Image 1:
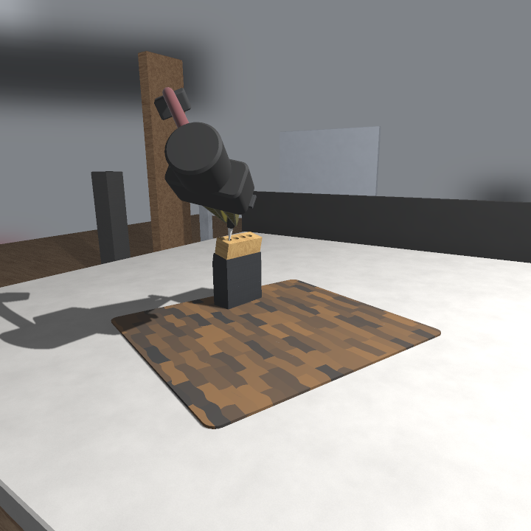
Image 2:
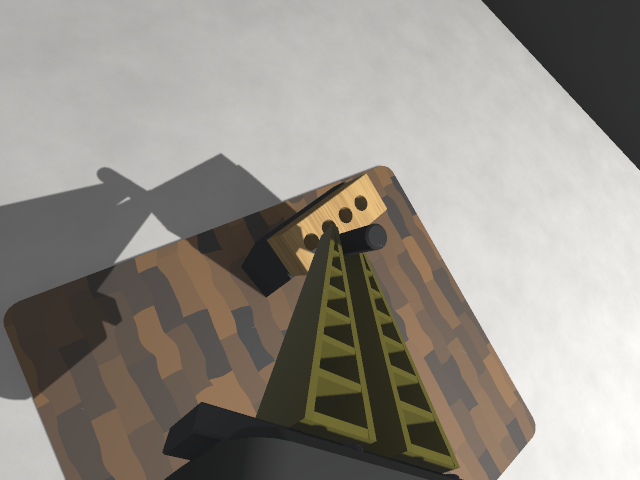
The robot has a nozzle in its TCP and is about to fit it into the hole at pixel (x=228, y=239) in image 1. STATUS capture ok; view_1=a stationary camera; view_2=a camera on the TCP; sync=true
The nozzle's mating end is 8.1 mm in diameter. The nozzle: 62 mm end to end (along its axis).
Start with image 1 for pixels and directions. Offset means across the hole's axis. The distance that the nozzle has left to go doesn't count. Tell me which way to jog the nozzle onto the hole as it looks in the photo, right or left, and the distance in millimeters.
Left, 1.4 millimeters
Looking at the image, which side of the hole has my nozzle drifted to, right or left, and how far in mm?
Right, 1.4 mm
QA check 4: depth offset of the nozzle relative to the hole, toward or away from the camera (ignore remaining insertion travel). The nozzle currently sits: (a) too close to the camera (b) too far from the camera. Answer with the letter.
a
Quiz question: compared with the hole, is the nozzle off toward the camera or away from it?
Toward it
